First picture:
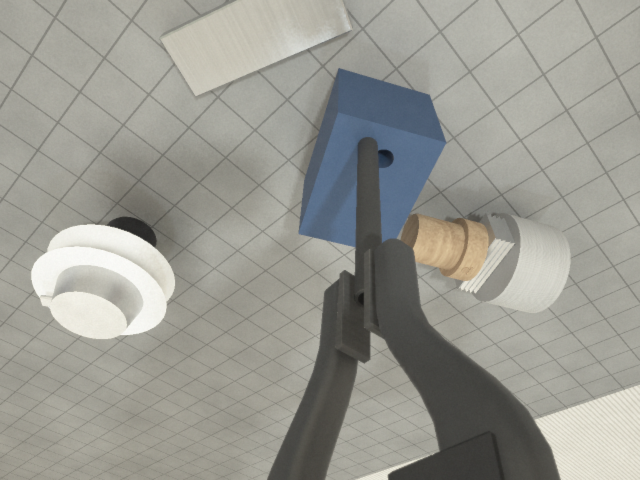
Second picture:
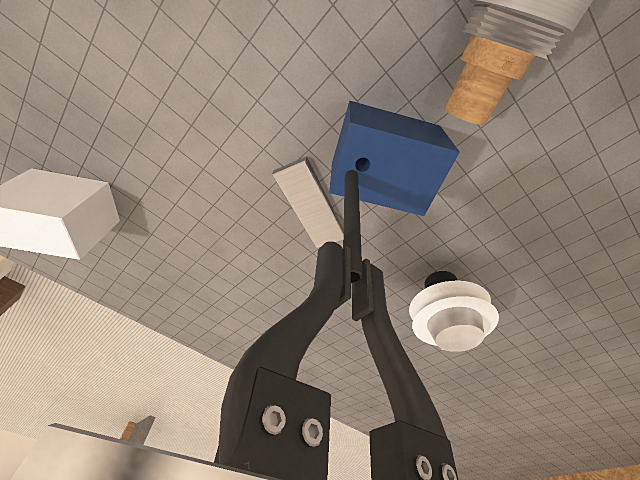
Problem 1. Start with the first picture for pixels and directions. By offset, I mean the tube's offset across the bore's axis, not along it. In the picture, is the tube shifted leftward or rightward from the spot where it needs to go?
It's shifted leftward.

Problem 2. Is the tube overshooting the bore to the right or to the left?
left

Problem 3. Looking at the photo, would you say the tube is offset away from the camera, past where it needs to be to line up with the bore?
No

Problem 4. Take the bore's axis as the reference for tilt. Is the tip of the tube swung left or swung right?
It's swung right.

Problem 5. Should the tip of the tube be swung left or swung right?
It should be swung left.
